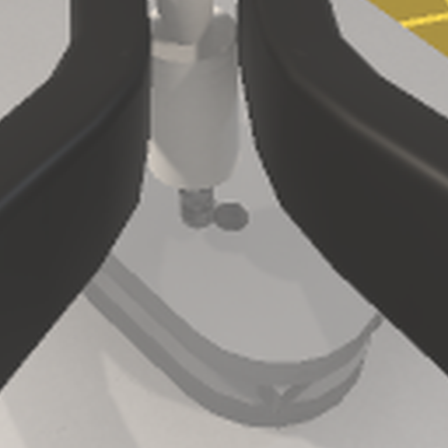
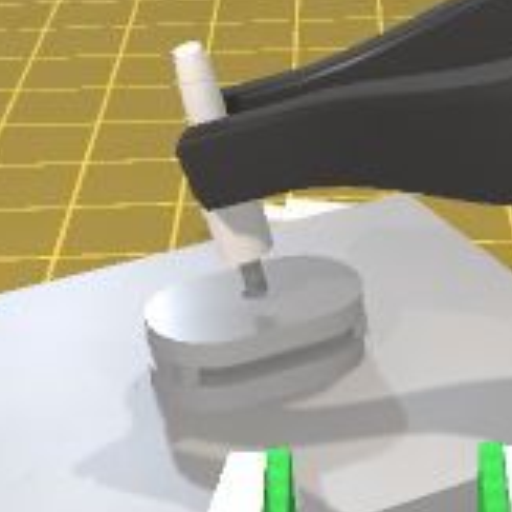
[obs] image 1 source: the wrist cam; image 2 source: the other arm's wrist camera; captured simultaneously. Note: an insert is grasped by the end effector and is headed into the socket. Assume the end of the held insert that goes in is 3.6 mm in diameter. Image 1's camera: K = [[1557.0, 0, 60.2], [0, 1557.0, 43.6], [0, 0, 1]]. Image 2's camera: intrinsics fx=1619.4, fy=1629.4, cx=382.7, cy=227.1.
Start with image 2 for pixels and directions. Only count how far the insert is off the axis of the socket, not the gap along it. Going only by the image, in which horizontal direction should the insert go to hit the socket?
Leftward
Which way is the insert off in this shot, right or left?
It's off to the right.
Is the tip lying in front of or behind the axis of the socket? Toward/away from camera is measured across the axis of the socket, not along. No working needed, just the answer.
in front
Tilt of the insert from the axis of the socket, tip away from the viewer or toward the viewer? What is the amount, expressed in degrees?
away, 2.3 deg
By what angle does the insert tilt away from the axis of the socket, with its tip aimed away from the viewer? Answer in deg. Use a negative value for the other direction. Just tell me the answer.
2.3
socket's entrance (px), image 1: [230, 216]
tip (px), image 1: [198, 217]
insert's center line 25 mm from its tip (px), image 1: [186, 29]
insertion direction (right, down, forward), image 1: [0.00, 0.68, 0.73]
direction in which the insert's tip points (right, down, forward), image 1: [0.10, 0.79, 0.61]
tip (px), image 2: [258, 291]
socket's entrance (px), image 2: [253, 293]
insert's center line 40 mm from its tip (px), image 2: [195, 76]
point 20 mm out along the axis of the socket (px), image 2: [246, 186]
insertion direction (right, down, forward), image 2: [0.02, 0.90, 0.44]
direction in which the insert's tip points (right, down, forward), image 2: [0.20, 0.85, 0.49]
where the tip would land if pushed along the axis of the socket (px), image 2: [258, 305]
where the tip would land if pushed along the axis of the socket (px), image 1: [196, 232]
